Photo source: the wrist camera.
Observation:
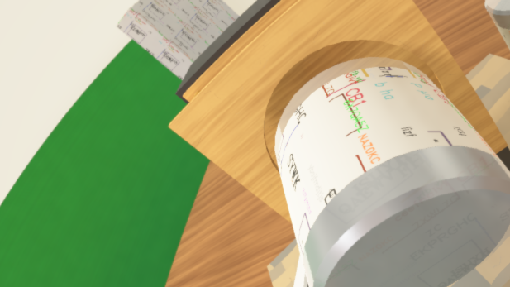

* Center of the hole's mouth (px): (358, 130)
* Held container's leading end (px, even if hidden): (361, 135)
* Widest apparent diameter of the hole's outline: 187 px
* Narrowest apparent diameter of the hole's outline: 161 px
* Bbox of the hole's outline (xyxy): [264, 39, 448, 203]
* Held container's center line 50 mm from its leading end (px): (415, 239)
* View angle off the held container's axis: 38 deg
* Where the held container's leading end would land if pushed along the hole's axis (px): (358, 124)
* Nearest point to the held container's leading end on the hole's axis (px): (362, 141)
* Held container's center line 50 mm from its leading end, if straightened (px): (392, 231)

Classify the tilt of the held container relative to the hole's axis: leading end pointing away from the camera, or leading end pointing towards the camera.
Towards

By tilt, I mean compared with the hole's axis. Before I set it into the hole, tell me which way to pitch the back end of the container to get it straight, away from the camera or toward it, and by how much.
Toward the camera by 7°

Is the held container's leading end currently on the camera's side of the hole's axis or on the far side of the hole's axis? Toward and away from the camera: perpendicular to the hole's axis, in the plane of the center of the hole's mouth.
Camera's side

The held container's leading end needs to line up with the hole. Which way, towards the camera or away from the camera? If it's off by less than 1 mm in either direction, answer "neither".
Away

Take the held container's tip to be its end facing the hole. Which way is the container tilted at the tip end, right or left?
Left

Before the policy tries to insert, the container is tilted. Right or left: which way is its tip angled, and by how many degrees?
Left, 6 degrees
